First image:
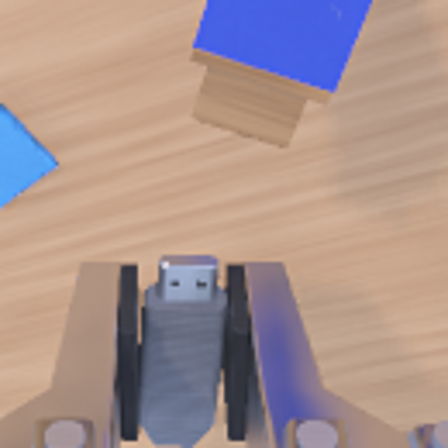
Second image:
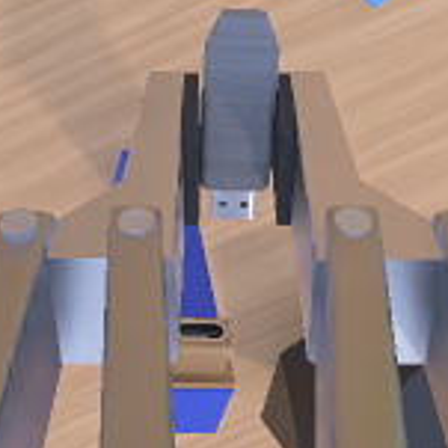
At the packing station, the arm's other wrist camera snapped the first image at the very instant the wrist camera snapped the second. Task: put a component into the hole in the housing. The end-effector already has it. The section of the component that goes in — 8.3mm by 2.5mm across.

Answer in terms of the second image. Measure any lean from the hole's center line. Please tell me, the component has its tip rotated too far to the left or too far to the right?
Too far to the right.
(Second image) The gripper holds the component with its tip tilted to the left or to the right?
The tip is tilted to the right.
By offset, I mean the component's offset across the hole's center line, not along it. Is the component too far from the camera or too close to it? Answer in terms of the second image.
Too far from the camera, by 4.2 mm.
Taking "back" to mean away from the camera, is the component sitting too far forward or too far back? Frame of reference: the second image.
too far back
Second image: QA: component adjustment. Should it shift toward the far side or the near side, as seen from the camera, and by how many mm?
Near side, 4.2 mm
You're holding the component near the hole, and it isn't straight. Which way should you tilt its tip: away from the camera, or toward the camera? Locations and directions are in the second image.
away
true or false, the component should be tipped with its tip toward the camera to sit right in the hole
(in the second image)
false
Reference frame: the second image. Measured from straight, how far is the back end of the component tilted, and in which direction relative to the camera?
2°, away from the camera
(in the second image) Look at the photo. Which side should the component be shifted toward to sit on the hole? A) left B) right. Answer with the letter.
B
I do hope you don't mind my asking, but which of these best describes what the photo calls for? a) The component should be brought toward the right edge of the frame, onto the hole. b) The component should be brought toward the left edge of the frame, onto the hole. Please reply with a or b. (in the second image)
a
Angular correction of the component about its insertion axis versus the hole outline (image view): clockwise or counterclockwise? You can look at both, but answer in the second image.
counterclockwise
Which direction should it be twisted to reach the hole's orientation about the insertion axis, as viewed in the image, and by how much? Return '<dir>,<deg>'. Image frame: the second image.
counterclockwise,11
